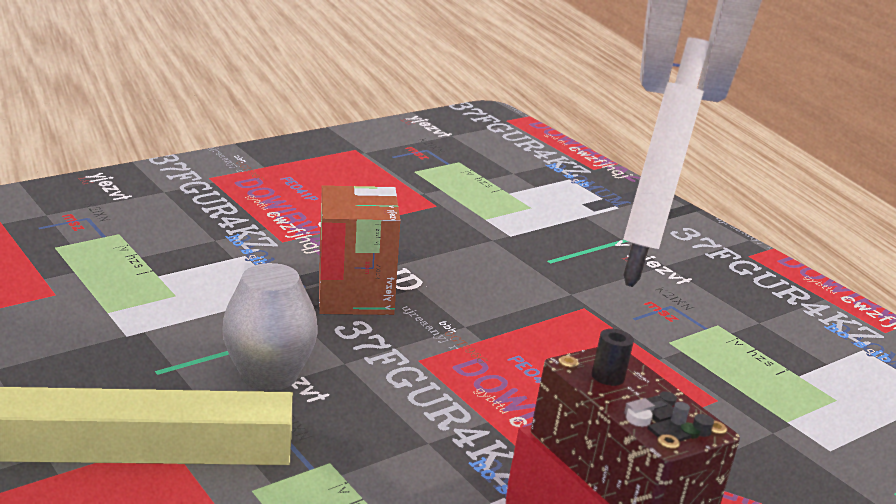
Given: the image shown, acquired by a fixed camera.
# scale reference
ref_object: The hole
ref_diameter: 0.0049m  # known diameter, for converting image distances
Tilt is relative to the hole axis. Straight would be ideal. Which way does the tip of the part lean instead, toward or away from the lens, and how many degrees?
Toward the lens, 19°

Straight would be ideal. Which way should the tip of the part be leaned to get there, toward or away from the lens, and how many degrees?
Away from the lens, 19°

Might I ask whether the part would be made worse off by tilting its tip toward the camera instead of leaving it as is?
Yes

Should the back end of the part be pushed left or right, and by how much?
Left, 3°

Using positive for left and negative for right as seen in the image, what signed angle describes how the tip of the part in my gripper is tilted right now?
3°
